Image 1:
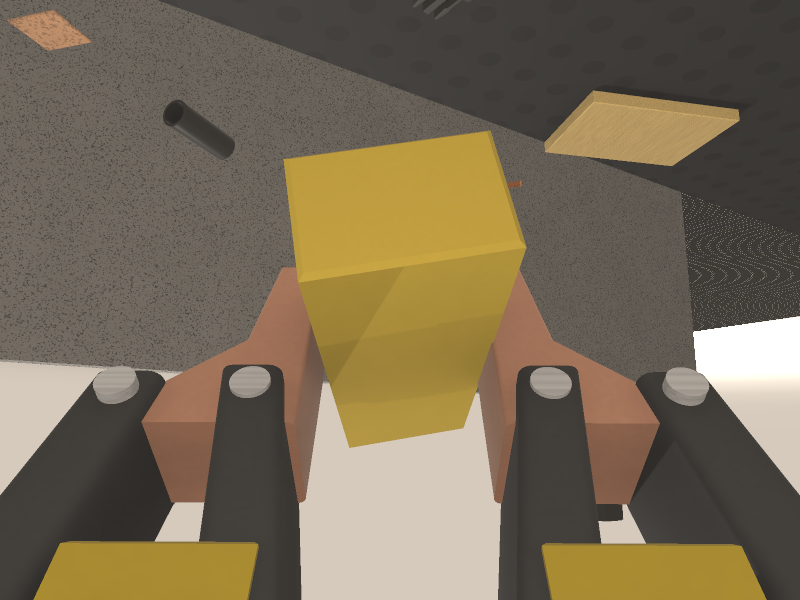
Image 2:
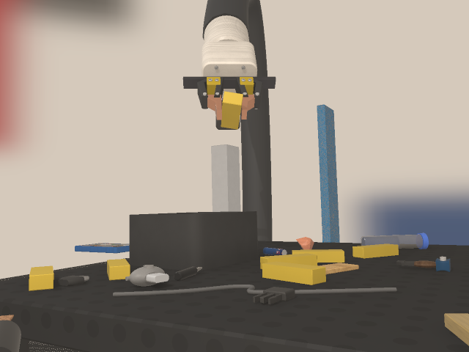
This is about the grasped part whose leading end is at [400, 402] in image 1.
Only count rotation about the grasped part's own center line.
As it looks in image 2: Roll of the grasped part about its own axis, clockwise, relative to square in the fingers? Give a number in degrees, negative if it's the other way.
10.1
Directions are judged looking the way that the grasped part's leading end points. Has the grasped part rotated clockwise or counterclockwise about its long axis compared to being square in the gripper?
counterclockwise
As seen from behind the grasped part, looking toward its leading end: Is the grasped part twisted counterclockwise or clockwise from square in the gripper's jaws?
counterclockwise
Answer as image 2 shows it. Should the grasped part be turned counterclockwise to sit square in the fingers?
yes
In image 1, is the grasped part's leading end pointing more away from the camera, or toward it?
away
